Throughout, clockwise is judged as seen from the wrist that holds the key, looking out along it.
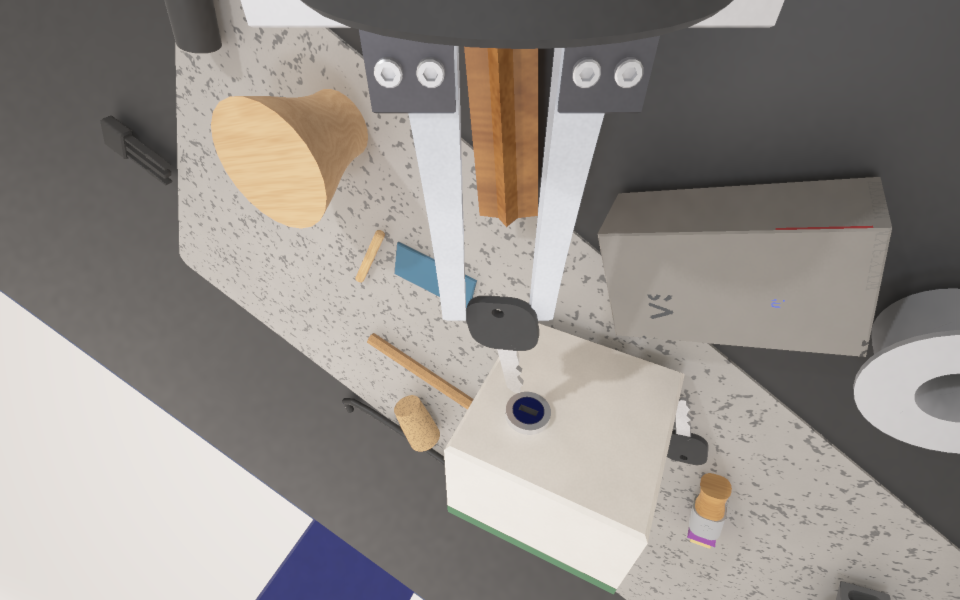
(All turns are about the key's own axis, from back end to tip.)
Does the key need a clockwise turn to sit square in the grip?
no
